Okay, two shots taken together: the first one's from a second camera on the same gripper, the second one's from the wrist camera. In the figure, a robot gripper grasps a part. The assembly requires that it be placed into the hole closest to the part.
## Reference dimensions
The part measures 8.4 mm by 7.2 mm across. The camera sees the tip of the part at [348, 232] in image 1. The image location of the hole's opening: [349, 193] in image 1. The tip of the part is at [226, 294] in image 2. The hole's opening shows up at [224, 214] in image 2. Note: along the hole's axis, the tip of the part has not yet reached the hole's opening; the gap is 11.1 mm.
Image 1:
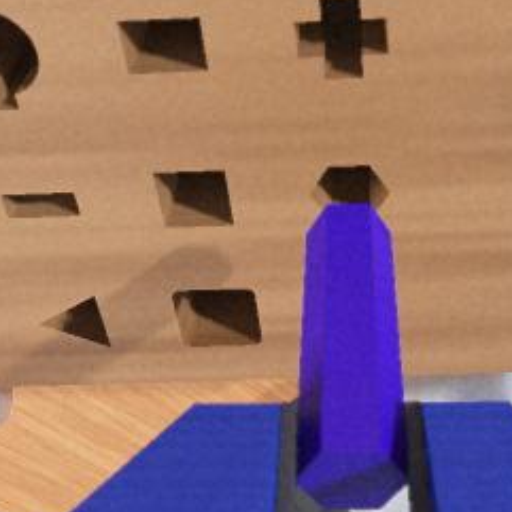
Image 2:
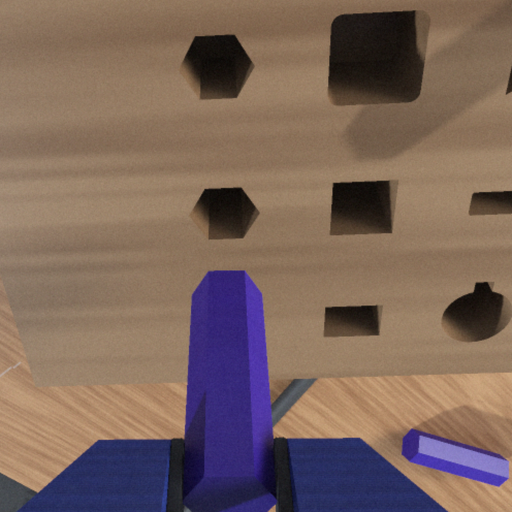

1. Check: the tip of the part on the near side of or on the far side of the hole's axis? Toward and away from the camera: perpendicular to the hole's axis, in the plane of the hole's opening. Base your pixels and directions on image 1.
Near side
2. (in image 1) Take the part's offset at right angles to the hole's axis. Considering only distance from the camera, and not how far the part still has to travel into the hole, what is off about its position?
It is too close to the camera
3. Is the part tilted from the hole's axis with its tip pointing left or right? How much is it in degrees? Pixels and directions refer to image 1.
0°
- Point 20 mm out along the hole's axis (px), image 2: [225, 321]
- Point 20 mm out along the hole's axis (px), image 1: [352, 327]
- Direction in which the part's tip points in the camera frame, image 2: [0.01, -0.59, 0.81]
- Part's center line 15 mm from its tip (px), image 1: [350, 350]
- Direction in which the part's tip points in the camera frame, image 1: [0.01, -0.59, 0.81]
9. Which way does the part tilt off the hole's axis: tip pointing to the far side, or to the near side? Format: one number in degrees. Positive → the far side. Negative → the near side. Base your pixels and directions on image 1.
0
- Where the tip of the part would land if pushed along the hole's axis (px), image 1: [347, 166]
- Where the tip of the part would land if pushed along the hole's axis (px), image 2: [226, 238]
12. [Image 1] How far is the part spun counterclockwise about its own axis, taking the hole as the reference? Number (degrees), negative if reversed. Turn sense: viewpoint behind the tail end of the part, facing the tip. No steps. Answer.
-2
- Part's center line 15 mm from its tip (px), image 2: [228, 392]
